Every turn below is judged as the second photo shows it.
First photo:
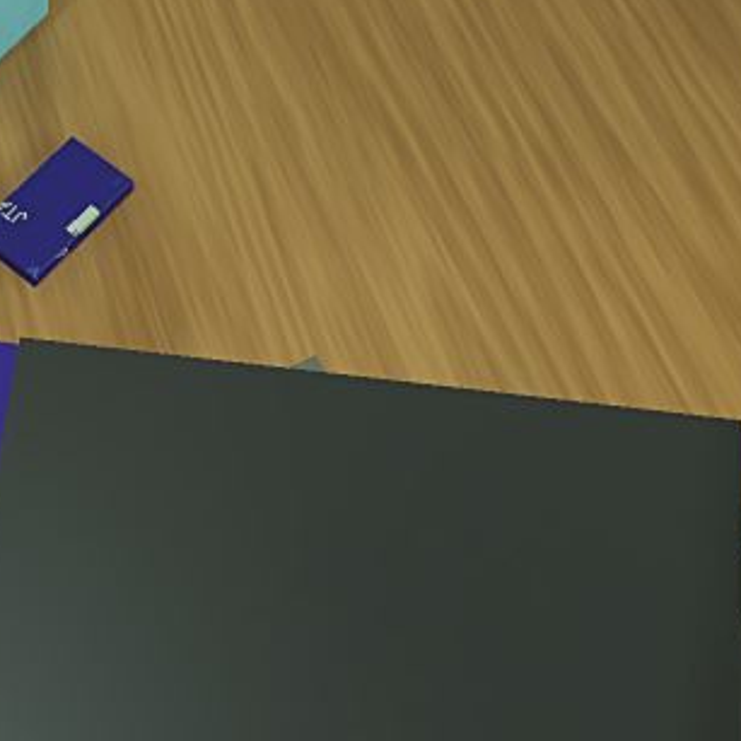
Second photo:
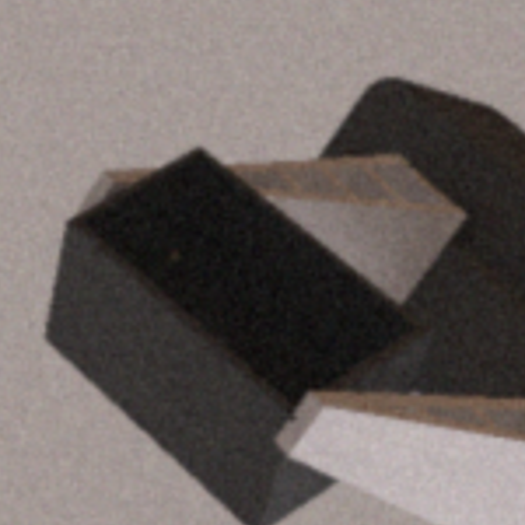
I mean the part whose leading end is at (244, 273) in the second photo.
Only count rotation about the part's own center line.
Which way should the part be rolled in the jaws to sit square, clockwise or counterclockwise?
Clockwise

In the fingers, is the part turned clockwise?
No

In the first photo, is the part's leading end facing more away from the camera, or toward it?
Away
